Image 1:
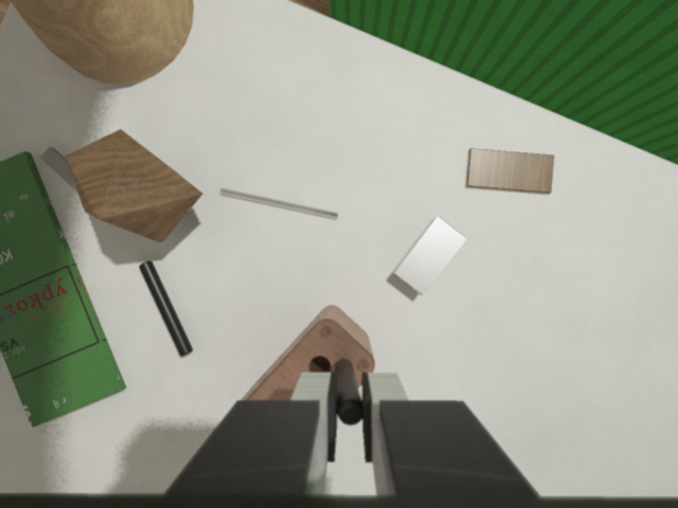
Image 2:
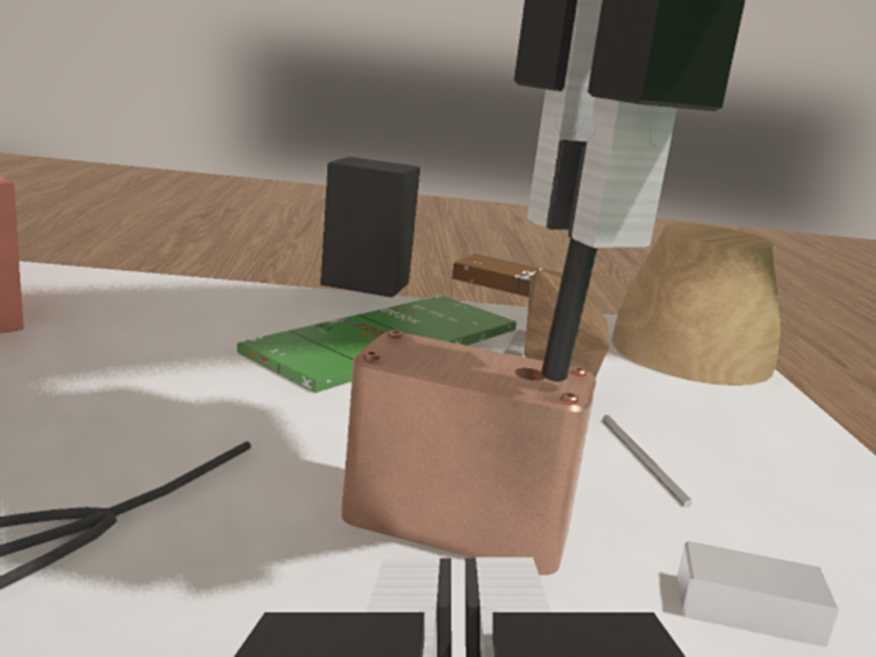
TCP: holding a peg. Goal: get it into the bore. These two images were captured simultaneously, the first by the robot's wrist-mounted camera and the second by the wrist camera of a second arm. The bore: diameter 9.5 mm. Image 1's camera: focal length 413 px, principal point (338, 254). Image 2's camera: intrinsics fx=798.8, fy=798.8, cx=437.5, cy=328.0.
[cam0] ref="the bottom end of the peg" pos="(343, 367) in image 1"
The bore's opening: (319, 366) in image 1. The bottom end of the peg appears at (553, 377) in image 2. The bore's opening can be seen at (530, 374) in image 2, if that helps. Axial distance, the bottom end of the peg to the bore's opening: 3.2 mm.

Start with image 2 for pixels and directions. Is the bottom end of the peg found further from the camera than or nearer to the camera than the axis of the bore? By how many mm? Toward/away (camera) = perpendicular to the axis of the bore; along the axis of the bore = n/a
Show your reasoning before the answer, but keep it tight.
Image 2: leading end at (553, 377), bore at (530, 374)
Image 1: leading end at (343, 367), bore at (319, 366)
Let g be the gap along the axis, d the offset away from image 2's camera, and s the offset to the right in image 2
s ≈ 6.6 mm
In image 2 it looks 0.2 mm out along the axis: 0.93 g + 0.36 d - 0.01 s = 0.2
In image 1 it looks 9.5 mm across the axis (right is positive): -0.93 d + 0.37 s = 9.5
Solving: g = 3.2 mm, d = -7.6 mm
Answer: nearer, 7.6 mm

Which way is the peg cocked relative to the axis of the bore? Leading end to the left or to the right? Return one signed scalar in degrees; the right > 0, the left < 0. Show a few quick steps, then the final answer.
Leading end at (553, 377)
30 mm back along its center line: (576, 275)
If it were straight, that would be at (570, 273)
The difference has a component of 5.9 px to the right
At about 3.79 px/mm, that's 5.9 / 3.79 = 1.6 mm
Its tail end leans asin(1.6 / 30) = 3° that way, so its leading end points to the left
Answer: -3
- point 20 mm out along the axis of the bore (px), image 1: (316, 380)
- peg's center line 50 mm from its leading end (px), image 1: (350, 407)
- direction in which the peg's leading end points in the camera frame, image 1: [-0.03, 0.04, 1.00]
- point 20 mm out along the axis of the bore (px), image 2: (540, 308)
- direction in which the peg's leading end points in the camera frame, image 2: [-0.15, 0.92, 0.35]
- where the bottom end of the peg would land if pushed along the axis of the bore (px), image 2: (551, 387)
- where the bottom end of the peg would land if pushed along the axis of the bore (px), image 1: (343, 365)

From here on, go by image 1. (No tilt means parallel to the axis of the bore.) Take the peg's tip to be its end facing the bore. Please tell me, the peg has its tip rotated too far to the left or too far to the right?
Too far to the left.

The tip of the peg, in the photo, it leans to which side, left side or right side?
left
